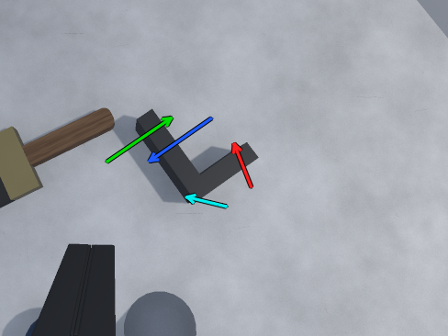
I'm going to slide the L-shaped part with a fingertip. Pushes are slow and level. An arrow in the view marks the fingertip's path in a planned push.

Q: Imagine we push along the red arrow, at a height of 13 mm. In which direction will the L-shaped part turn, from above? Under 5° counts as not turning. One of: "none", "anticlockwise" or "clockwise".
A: anticlockwise
